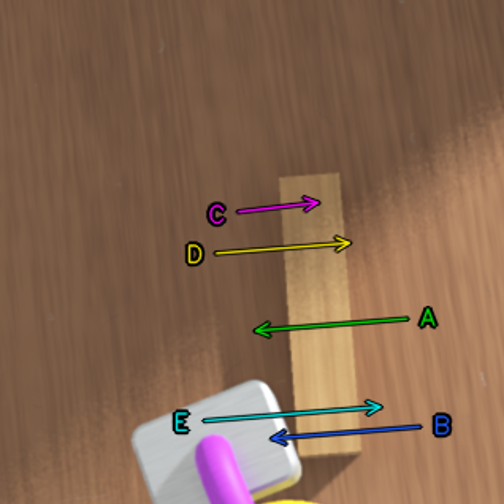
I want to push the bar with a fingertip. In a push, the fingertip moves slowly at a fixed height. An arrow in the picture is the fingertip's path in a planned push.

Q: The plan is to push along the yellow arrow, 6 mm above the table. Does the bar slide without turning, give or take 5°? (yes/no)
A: no
